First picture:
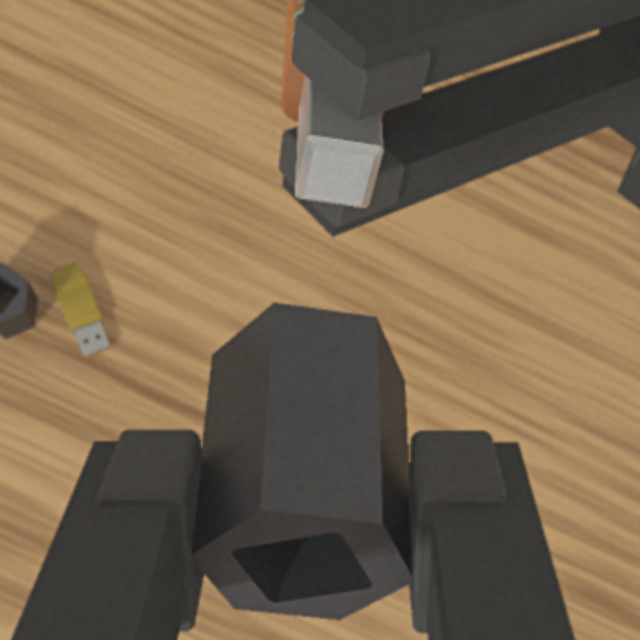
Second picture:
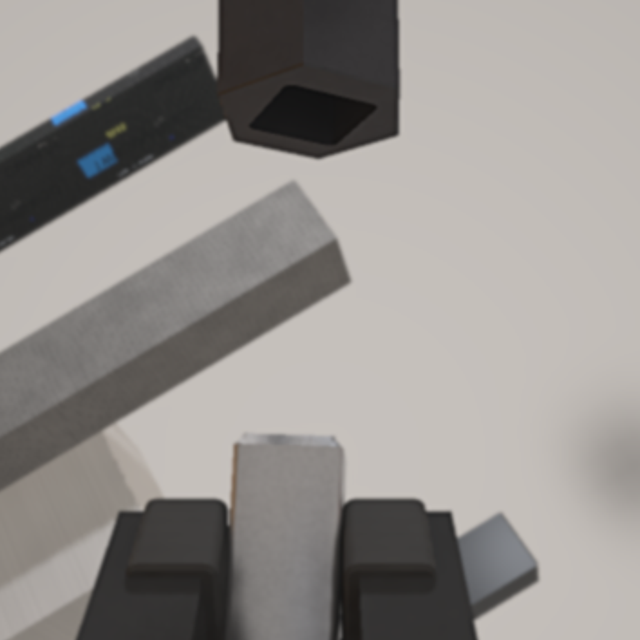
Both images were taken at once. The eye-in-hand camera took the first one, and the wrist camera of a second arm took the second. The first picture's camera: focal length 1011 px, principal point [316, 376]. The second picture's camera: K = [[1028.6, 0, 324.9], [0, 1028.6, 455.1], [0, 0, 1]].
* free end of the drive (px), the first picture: [338, 177]
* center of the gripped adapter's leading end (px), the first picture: [309, 365]
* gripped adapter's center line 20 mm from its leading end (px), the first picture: [305, 490]
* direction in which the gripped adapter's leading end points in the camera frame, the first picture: [0.02, -0.76, 0.65]
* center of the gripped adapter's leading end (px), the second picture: [312, 117]
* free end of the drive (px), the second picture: [292, 441]
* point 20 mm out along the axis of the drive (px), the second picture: [300, 280]
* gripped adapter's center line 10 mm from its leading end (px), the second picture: [311, 45]
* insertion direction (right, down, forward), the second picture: [-0.04, 0.99, -0.15]
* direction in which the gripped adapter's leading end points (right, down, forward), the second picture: [0.01, 0.99, -0.15]
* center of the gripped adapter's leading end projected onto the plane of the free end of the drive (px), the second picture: [297, 446]
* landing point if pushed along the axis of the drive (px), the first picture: [314, 173]

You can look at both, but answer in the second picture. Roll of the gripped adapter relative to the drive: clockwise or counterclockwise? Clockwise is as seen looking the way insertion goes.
counterclockwise

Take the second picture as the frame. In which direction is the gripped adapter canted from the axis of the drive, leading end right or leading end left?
right

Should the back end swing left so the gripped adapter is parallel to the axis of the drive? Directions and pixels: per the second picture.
no

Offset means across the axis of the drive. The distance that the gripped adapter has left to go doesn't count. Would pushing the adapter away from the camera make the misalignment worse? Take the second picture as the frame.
Yes

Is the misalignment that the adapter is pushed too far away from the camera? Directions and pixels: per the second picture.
Yes

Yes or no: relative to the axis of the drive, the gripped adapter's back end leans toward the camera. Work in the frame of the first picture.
no

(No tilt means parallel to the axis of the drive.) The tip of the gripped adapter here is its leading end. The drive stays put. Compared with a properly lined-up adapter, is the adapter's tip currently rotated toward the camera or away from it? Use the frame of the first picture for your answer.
The tip is rotated 3° toward the camera.
